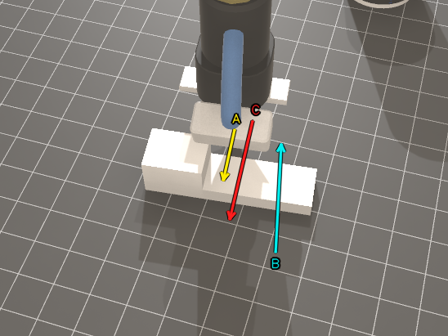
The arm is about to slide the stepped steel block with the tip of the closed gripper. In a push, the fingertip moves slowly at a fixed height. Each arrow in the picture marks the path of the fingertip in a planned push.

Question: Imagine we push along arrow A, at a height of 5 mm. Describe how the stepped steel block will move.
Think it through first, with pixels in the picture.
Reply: The push goes from (234, 129) to (223, 179).
In the picture, it goes mostly down.
The center of mass is at (210, 171). Projected to the push's height, it's at (210, 177).
The push's line passes right of the center of mass.
Pushing down, right of the center of mass, turns it clockwise.
Answer: It slides, and turns clockwise by about 20° (seen from above).
